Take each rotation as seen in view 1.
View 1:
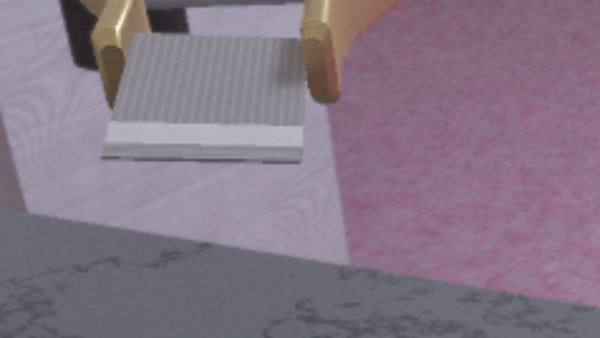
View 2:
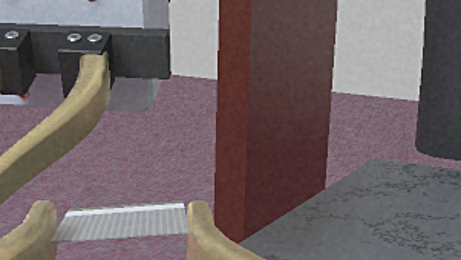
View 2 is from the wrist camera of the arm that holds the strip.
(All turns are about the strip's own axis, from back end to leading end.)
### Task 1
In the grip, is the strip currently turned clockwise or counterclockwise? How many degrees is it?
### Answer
clockwise, 4 deg
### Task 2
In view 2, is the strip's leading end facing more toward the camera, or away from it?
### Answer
away
